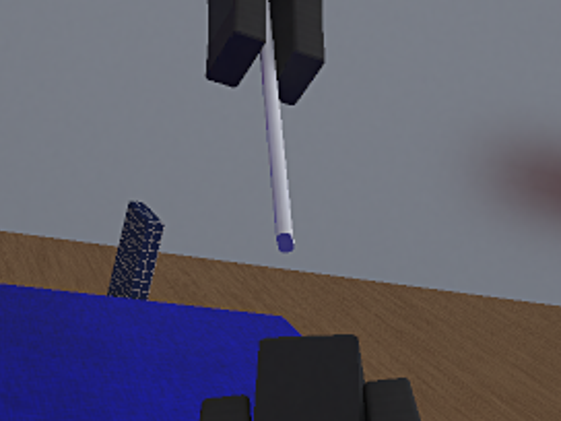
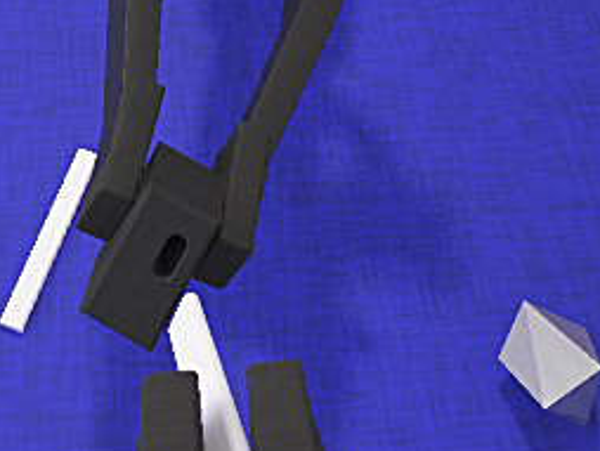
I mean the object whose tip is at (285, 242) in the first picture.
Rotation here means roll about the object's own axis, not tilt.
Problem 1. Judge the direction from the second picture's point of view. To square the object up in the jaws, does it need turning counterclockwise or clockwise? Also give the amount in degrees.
Counterclockwise, 31.6°
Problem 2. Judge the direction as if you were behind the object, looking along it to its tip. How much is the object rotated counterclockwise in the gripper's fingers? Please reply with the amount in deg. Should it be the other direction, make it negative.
-31.6
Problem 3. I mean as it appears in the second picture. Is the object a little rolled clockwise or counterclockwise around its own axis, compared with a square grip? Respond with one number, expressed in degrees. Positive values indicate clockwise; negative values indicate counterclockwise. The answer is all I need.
31.6
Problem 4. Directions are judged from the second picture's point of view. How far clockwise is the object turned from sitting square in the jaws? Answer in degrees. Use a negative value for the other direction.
31.6
